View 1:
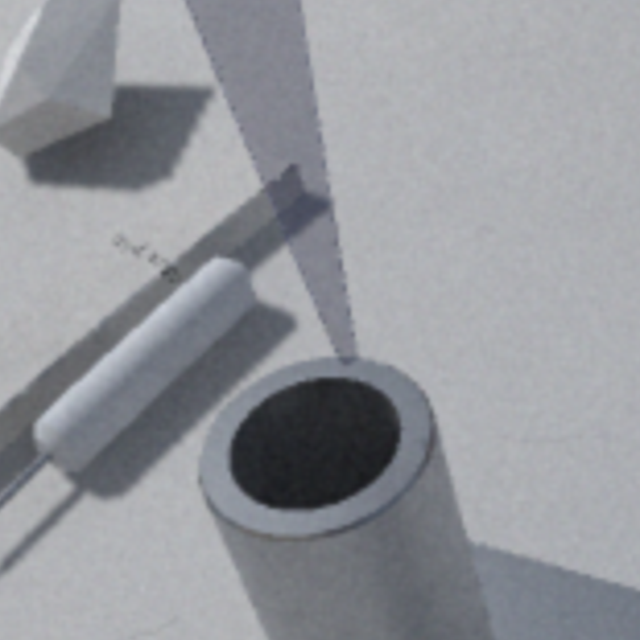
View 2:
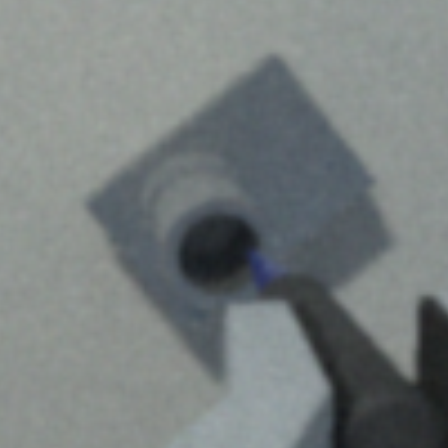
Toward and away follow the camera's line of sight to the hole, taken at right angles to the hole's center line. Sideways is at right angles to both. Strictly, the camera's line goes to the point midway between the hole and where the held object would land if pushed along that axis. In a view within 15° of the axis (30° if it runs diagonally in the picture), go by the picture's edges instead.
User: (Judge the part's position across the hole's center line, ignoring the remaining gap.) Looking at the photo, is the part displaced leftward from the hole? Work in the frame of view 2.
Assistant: No
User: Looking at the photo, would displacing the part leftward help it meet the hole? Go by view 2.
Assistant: Yes
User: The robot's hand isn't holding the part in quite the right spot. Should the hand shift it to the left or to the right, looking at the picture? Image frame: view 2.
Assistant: It should shift it to the left.
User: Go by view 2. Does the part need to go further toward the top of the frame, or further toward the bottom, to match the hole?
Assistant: Further toward the bottom
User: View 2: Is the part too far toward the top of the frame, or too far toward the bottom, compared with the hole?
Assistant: Too far toward the top
